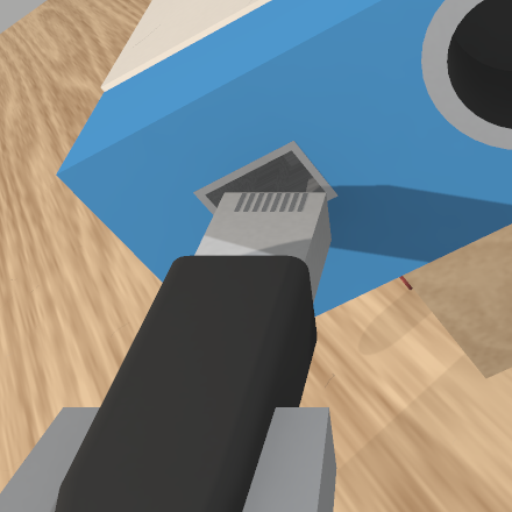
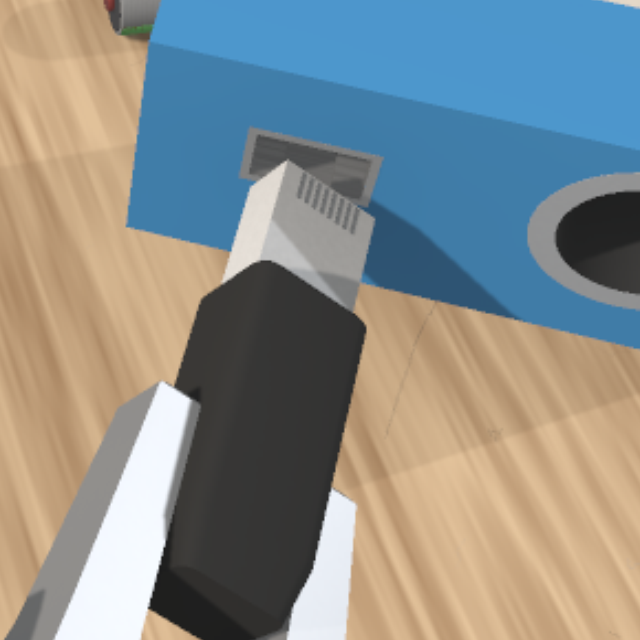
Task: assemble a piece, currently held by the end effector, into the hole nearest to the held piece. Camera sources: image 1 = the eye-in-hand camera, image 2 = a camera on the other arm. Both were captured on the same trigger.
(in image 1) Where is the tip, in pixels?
[279, 215]

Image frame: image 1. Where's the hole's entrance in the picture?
[266, 194]

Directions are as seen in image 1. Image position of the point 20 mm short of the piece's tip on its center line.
[234, 333]

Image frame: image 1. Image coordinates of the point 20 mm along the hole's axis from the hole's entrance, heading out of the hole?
[236, 312]

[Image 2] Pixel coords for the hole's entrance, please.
[309, 167]

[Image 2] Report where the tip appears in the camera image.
[312, 200]

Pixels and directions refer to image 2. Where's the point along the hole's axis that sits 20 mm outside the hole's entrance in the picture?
[275, 324]

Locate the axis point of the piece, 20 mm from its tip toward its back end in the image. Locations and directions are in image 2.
[272, 351]

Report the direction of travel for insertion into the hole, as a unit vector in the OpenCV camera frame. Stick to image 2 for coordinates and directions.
[0.27, -0.76, 0.59]

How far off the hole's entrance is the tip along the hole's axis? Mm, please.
3.0 mm

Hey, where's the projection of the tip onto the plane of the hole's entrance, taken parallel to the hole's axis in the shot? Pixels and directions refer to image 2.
[317, 179]

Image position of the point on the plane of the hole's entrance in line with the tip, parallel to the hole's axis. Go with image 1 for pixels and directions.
[282, 199]

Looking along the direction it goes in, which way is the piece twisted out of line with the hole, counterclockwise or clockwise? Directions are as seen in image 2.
It's twisted 28° clockwise out of line.

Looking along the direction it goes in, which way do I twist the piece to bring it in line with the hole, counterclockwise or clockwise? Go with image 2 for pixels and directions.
Twist it 28° counterclockwise.

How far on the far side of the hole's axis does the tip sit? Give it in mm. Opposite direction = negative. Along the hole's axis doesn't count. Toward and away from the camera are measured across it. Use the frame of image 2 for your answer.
1.7

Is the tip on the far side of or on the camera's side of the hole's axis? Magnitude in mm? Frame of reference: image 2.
1.7 mm to the far side

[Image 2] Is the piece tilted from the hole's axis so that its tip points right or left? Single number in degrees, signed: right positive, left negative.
2

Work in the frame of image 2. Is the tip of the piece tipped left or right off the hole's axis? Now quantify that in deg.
2° right

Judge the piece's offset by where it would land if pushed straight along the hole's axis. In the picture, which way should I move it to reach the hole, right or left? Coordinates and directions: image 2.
left

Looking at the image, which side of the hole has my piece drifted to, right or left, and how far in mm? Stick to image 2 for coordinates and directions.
Right, 1.1 mm

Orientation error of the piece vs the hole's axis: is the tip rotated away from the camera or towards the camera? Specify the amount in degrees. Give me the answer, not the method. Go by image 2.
4° away

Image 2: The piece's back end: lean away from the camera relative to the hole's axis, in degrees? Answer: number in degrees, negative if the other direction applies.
-4
